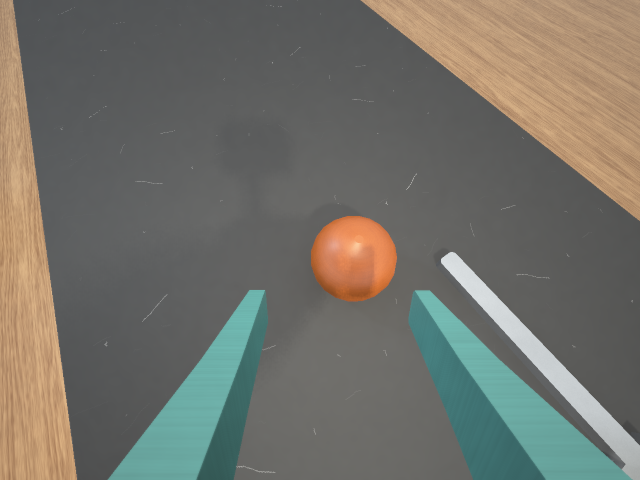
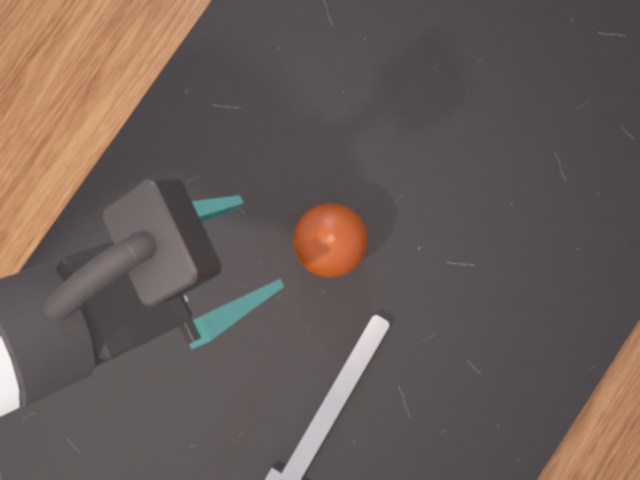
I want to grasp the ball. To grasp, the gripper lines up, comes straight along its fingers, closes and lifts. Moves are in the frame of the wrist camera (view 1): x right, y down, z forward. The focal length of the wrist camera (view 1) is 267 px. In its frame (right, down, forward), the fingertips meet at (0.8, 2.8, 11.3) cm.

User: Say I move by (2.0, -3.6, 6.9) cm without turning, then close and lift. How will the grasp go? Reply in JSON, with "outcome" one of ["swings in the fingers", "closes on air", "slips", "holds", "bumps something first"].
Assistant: {"outcome": "slips"}

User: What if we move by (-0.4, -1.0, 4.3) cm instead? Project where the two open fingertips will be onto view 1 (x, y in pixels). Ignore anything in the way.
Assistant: (274, 270) and (378, 270)

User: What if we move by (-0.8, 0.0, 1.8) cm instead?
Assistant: (258, 296) and (382, 296)

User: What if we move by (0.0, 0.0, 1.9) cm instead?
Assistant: (274, 296) and (397, 296)

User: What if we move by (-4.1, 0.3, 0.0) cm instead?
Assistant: (169, 312) and (314, 312)
